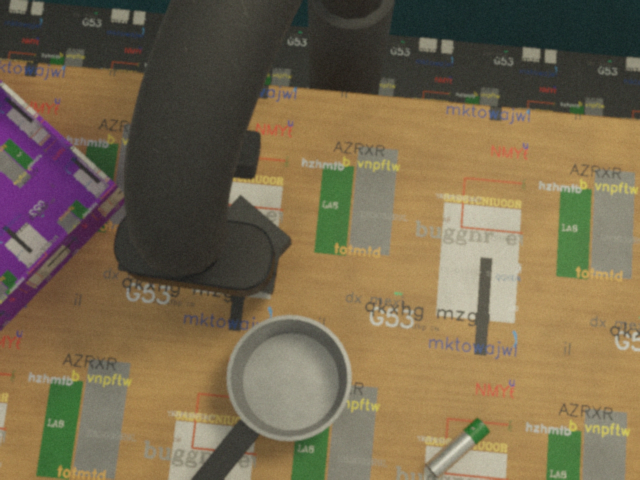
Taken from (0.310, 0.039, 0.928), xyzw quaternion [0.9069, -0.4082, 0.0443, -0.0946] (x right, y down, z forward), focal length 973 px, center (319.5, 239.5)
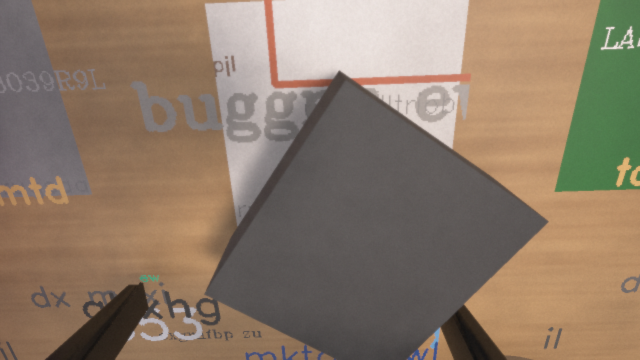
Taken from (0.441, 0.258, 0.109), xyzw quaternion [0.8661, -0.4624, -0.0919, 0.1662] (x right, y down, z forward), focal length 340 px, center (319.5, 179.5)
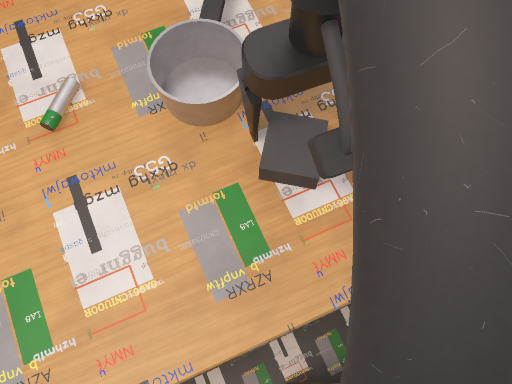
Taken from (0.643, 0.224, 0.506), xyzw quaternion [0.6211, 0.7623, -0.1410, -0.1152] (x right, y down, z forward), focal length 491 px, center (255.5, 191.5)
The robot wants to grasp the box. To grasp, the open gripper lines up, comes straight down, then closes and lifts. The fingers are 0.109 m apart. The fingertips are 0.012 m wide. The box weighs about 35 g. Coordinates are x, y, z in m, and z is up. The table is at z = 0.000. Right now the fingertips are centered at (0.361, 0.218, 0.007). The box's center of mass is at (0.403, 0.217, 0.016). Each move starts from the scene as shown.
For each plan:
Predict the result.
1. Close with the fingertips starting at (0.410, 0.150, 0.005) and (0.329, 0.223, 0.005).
It slips out as the fingers close.
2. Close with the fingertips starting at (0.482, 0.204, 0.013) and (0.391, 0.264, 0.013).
It slips out as the fingers close.
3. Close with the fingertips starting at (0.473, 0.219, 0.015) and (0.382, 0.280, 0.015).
It slips out as the fingers close.
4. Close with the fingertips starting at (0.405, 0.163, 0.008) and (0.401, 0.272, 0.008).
It's held firmly, and lifts cleanly.
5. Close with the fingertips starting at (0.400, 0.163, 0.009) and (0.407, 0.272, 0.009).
It's held firmly, and lifts cleanly.
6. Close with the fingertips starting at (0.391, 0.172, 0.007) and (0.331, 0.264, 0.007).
It slips out as the fingers close.
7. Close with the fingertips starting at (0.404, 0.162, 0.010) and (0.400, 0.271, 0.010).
It's held firmly, and lifts cleanly.
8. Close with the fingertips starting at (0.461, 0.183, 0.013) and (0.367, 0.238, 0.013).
A finger hits the box on the way in.
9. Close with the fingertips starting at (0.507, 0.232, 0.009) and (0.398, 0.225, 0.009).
A finger hits the box on the way in.
